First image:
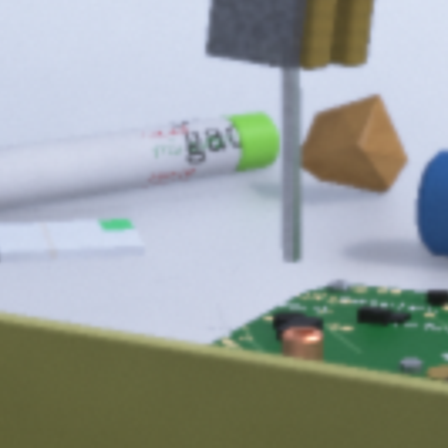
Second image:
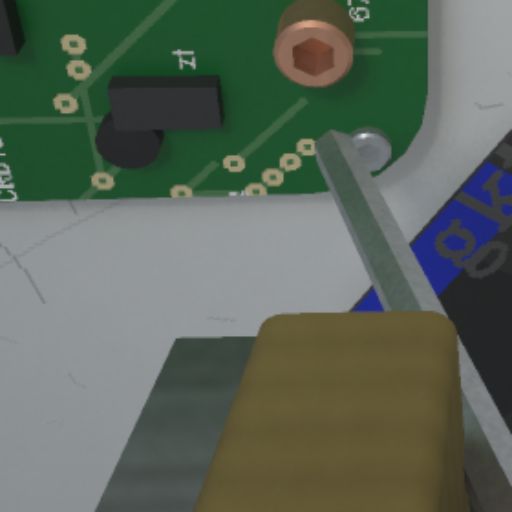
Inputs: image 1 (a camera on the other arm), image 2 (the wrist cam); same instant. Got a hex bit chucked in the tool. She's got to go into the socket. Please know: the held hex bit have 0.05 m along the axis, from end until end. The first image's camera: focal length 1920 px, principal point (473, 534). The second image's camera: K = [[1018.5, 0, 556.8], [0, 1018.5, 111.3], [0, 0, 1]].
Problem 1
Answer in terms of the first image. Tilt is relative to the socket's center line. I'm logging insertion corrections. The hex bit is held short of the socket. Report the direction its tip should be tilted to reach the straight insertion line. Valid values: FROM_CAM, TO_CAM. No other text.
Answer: TO_CAM

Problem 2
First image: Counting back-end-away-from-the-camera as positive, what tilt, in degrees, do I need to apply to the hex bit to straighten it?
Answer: 17 degrees

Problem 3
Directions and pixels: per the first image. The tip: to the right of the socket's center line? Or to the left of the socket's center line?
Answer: Left

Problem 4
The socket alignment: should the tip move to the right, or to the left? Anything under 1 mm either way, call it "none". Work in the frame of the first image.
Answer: Right

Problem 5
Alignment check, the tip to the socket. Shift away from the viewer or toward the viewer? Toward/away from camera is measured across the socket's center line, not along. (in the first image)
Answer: Away

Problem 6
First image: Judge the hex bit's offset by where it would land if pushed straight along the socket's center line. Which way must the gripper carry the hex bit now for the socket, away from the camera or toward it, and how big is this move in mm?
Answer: Away from the camera, 2 mm.

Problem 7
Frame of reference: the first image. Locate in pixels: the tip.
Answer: (291, 259)

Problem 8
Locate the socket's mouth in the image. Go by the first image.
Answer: (302, 332)

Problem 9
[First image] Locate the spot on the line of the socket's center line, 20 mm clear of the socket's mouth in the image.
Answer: (300, 205)

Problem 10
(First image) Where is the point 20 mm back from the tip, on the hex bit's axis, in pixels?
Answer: (290, 140)

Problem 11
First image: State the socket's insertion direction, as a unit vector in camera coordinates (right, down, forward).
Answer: [-0.02, 0.93, 0.38]

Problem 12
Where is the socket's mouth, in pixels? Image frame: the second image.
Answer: (313, 57)

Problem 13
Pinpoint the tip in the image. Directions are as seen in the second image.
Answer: (332, 146)

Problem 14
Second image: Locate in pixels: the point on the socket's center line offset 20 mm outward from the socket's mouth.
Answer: (293, 206)

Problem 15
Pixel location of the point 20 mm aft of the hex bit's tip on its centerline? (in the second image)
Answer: (406, 296)

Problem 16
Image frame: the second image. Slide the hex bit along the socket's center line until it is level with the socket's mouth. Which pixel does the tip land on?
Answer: (339, 64)

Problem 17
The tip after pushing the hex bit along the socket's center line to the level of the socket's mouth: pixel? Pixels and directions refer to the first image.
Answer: (292, 335)
